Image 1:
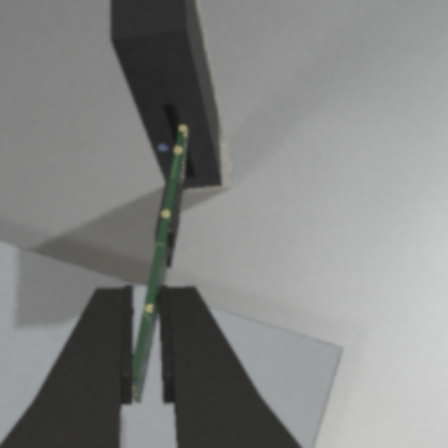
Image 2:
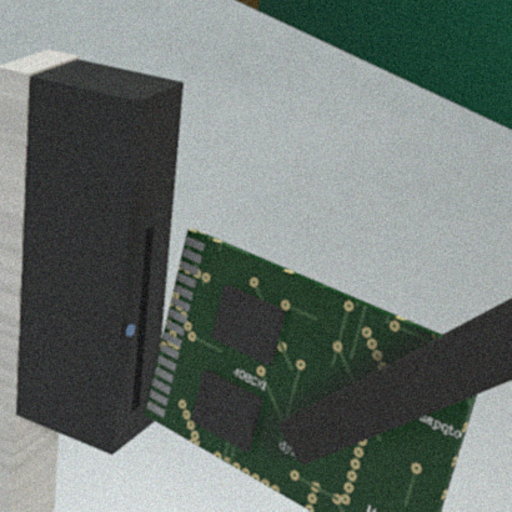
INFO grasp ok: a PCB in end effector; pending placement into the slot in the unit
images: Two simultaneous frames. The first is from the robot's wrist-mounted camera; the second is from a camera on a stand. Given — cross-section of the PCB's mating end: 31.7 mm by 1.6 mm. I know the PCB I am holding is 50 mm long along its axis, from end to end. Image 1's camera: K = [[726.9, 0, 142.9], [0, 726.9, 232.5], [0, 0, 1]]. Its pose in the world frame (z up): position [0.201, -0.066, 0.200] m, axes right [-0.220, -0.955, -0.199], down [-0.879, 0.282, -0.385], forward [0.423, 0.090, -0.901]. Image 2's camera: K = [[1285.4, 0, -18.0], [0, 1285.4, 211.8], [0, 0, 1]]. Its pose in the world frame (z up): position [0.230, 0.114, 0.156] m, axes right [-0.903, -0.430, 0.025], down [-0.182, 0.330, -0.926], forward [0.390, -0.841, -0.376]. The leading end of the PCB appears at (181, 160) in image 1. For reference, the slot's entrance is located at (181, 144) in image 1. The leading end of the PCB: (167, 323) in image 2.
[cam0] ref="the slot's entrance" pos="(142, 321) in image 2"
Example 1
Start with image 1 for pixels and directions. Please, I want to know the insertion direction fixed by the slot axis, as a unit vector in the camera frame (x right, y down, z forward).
[-0.01, -0.92, 0.39]
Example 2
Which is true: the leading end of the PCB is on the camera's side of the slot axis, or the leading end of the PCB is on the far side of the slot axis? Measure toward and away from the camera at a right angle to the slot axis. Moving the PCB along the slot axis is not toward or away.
camera's side
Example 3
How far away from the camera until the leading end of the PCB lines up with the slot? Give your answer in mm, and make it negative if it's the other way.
+1.1
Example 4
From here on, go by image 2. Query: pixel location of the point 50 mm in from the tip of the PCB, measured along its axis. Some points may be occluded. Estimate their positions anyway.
(451, 465)
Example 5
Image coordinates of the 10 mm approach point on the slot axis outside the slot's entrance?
(197, 339)
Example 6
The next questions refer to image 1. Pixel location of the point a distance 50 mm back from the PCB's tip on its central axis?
(135, 391)
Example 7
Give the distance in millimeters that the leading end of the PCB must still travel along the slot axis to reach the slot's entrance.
4.5 mm
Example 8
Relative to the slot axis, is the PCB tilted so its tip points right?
yes
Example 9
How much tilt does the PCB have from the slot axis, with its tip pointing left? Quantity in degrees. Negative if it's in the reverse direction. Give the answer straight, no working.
-12
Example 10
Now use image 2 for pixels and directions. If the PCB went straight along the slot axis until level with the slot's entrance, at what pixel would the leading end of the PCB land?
(143, 314)
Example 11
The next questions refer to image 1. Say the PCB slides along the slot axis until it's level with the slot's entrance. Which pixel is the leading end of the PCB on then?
(180, 142)
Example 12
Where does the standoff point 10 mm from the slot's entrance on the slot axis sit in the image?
(182, 185)
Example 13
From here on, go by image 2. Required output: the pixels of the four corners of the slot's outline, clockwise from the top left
(146, 229), (154, 225), (139, 406), (131, 412)
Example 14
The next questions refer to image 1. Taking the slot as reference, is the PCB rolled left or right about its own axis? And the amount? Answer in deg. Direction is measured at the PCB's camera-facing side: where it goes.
right, 11°
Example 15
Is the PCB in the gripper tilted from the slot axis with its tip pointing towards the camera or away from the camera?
towards
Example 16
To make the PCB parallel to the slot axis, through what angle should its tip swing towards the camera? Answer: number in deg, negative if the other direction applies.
-2
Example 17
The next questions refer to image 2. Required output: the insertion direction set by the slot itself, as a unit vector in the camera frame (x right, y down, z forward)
[-0.79, -0.25, 0.56]
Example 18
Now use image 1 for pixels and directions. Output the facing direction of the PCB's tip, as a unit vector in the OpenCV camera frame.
[0.19, -0.92, 0.34]
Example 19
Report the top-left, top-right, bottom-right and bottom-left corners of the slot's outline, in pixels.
(162, 105), (174, 103), (196, 177), (186, 178)
